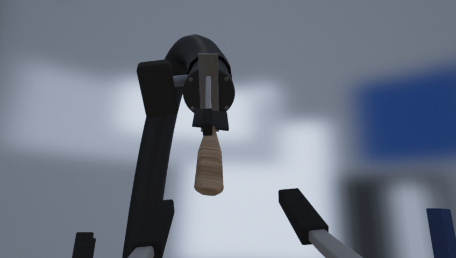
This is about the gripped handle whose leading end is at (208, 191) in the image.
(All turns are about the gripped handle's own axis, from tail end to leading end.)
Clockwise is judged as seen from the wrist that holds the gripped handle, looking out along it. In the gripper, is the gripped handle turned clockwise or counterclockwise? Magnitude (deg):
9° counterclockwise
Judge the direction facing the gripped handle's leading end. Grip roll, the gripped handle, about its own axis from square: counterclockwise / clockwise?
Clockwise
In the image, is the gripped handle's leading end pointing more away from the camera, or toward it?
Toward
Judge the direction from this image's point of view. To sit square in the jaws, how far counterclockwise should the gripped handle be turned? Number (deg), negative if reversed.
9
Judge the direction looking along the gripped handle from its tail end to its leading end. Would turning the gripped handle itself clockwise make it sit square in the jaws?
Yes
